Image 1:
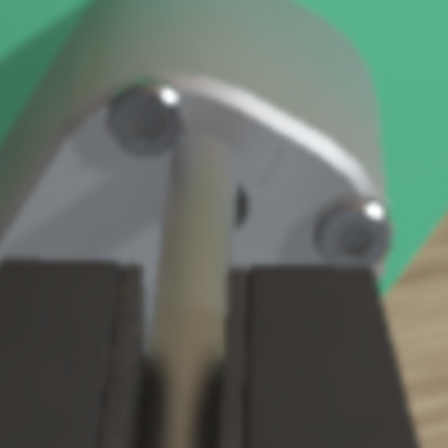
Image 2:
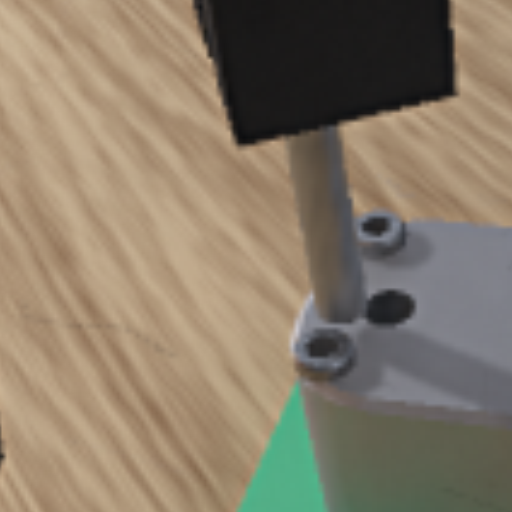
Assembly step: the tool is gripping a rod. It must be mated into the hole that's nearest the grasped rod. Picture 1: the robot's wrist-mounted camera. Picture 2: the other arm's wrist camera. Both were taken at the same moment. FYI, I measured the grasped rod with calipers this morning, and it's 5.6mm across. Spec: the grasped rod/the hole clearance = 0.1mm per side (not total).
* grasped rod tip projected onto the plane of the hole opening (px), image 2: (345, 324)
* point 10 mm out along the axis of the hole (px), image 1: (210, 263)
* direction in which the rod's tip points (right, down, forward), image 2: [0.05, 0.83, 0.55]
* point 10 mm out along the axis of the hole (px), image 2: (377, 236)
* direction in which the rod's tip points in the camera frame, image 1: [-0.05, -0.37, 0.93]
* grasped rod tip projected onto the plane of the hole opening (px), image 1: (204, 151)
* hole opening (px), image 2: (388, 308)
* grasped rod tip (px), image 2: (343, 311)
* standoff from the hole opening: 1.8 mm
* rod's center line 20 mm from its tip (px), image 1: (193, 280)
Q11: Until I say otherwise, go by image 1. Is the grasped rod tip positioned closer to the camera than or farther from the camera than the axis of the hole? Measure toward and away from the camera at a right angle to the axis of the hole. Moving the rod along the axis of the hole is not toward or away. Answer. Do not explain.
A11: closer
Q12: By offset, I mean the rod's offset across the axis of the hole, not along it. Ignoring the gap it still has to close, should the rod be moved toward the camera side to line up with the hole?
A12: No
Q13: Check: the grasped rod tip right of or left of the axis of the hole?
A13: left
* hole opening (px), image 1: (214, 206)
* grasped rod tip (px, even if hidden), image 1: (203, 161)
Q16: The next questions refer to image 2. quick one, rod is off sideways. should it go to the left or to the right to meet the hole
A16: to the right
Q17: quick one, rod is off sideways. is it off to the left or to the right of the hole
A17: to the left
